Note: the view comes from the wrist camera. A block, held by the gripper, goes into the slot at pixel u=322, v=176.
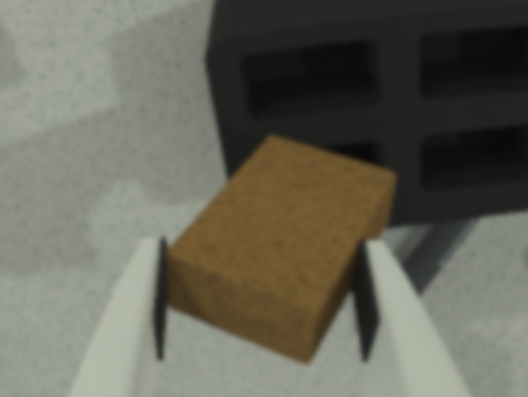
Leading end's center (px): [327, 180]
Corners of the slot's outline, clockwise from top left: [254, 154], [383, 139], [385, 197], [263, 211]
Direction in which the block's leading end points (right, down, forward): [0.50, -0.56, 0.66]
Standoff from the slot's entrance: 24 mm
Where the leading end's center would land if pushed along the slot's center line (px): [319, 136]
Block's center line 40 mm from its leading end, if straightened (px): [346, 285]
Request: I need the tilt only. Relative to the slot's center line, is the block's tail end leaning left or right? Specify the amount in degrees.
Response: Left, 28 degrees
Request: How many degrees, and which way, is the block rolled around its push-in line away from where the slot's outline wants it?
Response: 10° clockwise.
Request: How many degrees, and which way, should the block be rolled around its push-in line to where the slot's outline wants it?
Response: 10° counterclockwise.
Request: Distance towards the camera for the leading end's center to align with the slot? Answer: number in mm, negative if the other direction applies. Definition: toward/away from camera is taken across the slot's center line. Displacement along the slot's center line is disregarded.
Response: -14
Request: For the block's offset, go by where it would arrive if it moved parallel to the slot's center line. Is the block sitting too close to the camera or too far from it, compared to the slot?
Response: Too close
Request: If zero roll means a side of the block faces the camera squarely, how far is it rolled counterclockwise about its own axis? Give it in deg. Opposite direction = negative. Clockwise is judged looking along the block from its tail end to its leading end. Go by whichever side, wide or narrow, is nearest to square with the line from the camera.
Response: 23
